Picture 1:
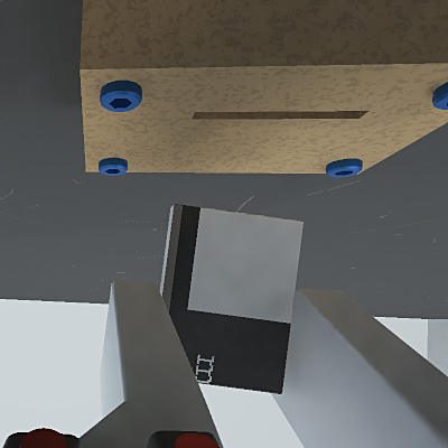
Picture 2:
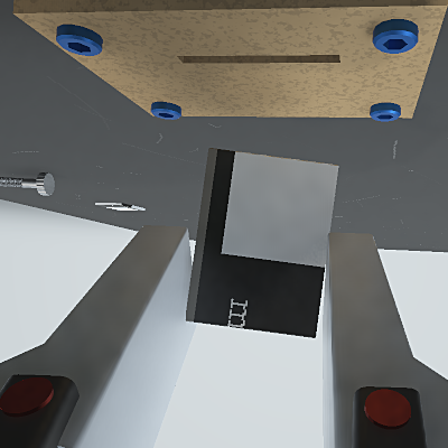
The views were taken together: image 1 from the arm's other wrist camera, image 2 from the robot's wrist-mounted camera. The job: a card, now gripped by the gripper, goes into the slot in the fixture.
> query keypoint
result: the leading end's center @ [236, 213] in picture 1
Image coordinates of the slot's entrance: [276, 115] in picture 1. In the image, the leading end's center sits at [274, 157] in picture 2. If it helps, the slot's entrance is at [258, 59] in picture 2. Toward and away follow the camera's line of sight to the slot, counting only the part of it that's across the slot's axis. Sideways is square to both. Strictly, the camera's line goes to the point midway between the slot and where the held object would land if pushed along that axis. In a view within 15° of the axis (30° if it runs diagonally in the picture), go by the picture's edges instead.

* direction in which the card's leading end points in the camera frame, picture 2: [0.13, -0.99, 0.02]
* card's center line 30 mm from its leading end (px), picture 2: [252, 318]

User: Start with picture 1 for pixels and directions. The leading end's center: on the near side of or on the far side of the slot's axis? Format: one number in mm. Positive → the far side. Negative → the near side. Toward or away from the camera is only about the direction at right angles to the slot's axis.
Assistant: 16
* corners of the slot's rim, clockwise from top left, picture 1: [194, 112], [369, 110], [359, 118], [191, 119]
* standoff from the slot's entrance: 11 mm

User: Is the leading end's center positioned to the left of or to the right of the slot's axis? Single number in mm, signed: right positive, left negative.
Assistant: -6

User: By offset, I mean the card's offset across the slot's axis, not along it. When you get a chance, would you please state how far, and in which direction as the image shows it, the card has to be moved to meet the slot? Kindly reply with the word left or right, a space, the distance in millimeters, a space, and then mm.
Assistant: right 6 mm
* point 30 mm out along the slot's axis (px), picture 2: [248, 260]
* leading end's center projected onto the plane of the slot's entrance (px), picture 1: [238, 157]
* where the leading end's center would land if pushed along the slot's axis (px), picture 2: [276, 101]
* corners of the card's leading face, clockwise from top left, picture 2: [208, 147], [338, 164], [338, 167], [211, 150]

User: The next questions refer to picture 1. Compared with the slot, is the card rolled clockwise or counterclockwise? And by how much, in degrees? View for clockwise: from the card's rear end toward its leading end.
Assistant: clockwise, 7.0°
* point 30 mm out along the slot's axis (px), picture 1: [270, 316]
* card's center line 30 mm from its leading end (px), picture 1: [216, 374]
